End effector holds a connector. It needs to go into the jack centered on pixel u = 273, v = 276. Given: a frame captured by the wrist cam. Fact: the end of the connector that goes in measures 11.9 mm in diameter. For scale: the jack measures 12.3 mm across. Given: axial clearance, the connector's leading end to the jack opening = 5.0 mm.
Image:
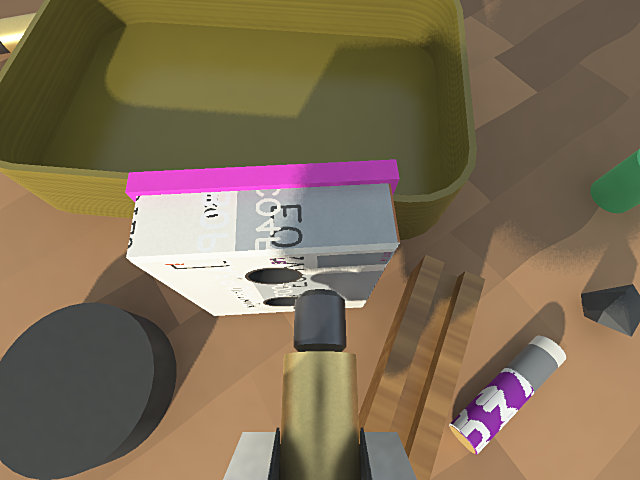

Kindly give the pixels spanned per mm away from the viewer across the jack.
1.2
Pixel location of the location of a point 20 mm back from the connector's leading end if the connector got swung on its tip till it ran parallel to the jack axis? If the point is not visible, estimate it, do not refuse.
(325, 384)
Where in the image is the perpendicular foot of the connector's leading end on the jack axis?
(274, 296)
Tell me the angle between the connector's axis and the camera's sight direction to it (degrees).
75
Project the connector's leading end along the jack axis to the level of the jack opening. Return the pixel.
(318, 273)
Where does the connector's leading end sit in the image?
(319, 293)
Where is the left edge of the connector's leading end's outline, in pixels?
(302, 293)
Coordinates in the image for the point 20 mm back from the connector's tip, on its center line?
(319, 384)
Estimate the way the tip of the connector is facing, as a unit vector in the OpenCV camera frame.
[0.00, -0.91, 0.41]
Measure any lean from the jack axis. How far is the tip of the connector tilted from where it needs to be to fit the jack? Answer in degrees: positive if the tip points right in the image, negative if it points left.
+3°
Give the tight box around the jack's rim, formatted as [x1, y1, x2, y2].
[248, 268, 299, 283]
